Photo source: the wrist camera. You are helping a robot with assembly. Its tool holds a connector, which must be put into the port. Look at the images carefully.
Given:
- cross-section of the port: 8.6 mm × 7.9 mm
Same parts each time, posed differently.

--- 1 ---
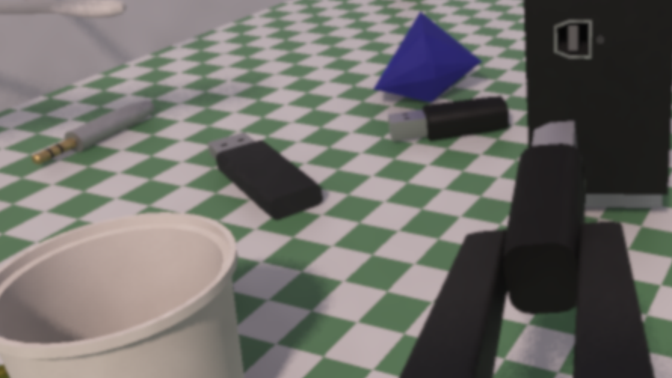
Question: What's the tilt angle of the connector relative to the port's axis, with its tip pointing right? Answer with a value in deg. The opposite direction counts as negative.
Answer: 0

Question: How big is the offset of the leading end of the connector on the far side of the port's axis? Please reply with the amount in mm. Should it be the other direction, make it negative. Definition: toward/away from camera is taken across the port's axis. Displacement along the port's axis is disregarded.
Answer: 0.7

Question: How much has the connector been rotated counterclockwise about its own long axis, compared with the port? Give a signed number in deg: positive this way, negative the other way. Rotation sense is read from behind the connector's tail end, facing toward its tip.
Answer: 5
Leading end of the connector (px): (556, 141)
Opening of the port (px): (572, 39)
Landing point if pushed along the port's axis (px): (568, 41)

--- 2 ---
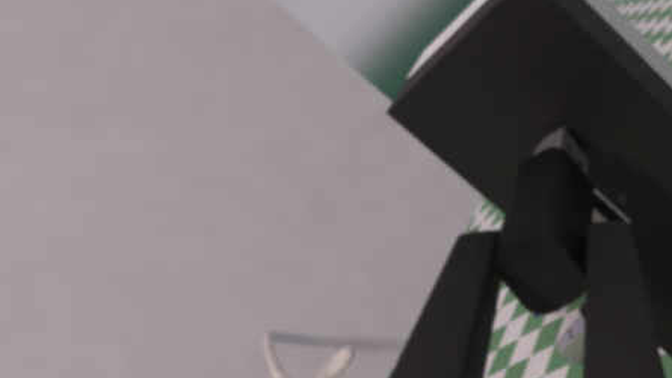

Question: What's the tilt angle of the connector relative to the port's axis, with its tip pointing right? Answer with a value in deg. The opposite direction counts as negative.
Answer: 1

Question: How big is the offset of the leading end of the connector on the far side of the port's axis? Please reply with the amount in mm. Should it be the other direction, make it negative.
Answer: -14.7

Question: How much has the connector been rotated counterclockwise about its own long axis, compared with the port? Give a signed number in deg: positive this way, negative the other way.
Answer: -11
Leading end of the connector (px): (559, 152)
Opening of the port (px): (596, 219)
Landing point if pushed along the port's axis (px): (559, 148)

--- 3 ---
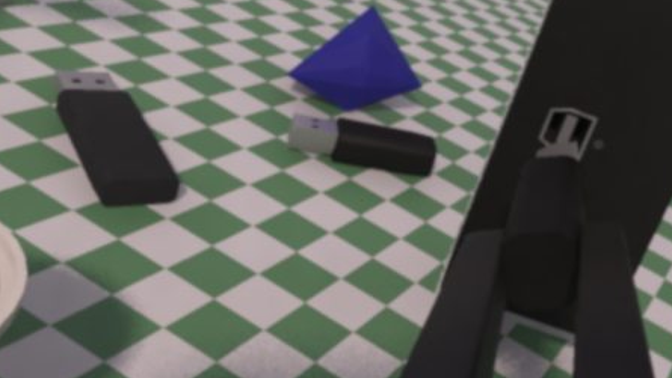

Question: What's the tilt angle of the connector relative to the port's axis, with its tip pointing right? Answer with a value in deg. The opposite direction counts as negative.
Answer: 1

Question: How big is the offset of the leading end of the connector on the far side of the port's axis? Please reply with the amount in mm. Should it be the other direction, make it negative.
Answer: 1.8

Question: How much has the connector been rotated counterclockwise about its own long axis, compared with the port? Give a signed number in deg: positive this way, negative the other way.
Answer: 27
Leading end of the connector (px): (559, 163)
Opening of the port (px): (566, 131)
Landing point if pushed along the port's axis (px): (562, 139)

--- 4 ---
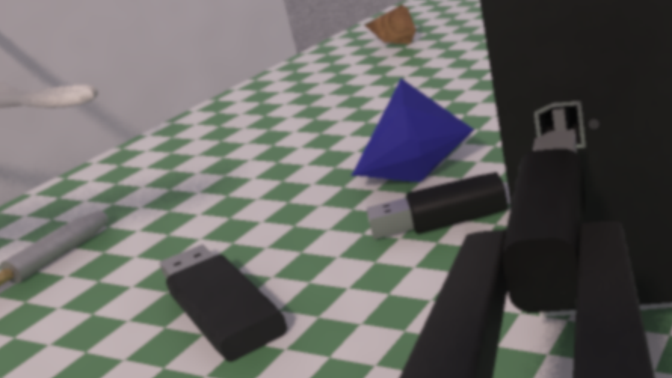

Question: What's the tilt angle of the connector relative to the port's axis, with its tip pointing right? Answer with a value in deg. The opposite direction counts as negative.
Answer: 0

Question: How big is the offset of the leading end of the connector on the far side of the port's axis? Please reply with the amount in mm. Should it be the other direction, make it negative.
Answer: 0.0

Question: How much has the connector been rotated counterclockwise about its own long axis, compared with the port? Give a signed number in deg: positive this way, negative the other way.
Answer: 0
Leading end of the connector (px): (556, 150)
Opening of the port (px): (559, 126)
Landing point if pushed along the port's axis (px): (559, 126)

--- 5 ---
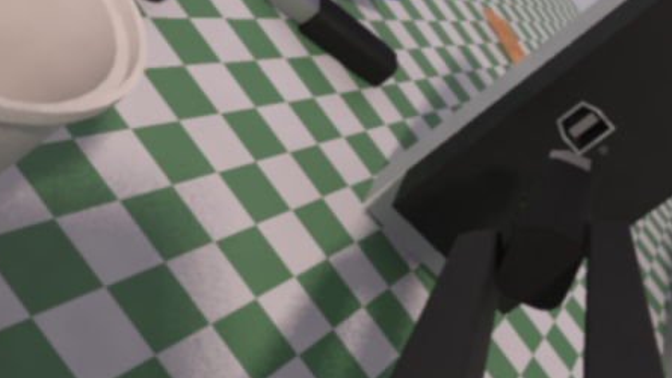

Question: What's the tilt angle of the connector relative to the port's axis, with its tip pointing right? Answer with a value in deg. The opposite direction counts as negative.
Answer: 4

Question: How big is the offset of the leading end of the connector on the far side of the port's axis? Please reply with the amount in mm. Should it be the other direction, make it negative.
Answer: -0.1

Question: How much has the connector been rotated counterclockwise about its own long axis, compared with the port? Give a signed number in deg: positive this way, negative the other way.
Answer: 28
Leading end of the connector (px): (564, 170)
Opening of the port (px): (583, 126)
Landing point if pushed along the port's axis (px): (565, 126)

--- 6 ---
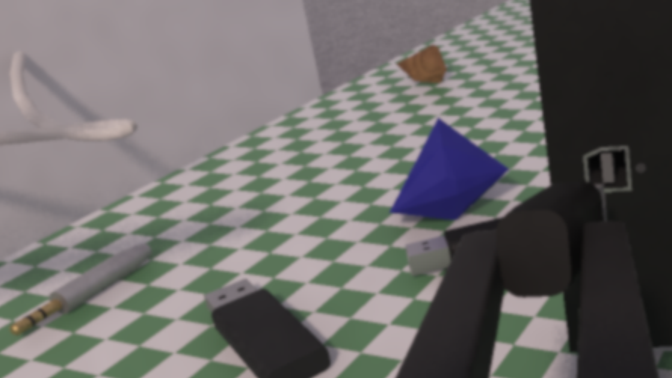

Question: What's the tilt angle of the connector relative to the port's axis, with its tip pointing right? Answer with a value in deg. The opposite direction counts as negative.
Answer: 9

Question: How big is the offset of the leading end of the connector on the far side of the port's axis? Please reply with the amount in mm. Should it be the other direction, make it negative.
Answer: 1.1

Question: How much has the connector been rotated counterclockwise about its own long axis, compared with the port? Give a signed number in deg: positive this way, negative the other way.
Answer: 2
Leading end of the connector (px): (586, 206)
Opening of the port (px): (607, 169)
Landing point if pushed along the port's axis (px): (589, 173)

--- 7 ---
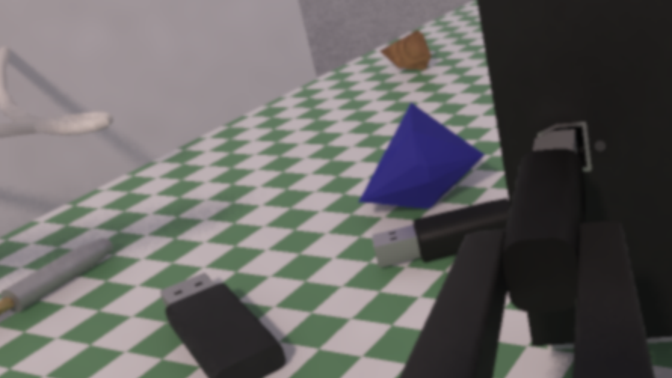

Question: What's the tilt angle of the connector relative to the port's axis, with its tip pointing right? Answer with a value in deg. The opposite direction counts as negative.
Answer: -2

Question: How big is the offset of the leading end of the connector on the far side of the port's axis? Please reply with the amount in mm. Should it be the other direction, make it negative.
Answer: -0.4

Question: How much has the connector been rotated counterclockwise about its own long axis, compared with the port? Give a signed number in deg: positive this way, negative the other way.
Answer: -1
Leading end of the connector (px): (556, 150)
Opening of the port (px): (564, 148)
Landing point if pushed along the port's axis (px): (557, 145)

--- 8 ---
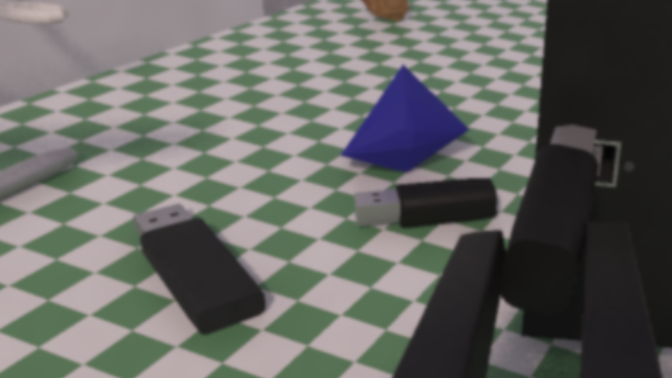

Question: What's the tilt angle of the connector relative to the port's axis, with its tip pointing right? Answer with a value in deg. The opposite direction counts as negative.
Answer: 5

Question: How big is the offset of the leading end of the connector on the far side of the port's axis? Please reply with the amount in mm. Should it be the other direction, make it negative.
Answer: -8.2

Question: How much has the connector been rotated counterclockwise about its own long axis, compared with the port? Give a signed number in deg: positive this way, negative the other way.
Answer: -6
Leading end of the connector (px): (572, 144)
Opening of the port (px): (595, 162)
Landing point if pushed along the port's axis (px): (574, 123)
